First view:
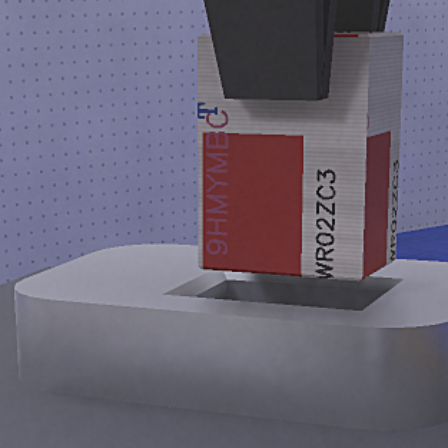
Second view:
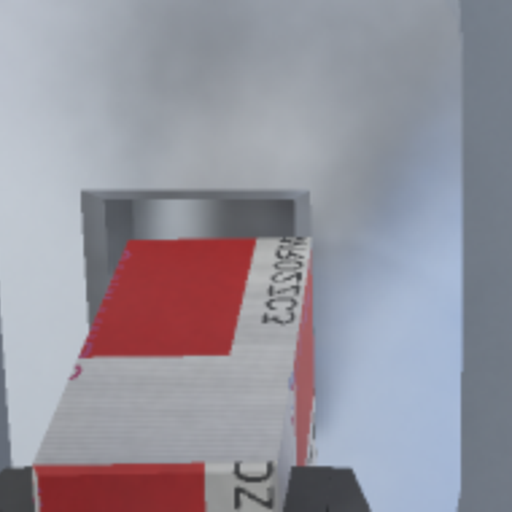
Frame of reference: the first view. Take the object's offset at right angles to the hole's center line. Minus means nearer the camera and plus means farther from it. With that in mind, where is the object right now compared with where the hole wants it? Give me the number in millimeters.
+1.8 mm
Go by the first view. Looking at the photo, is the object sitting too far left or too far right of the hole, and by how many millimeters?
Too far right, 1.4 mm
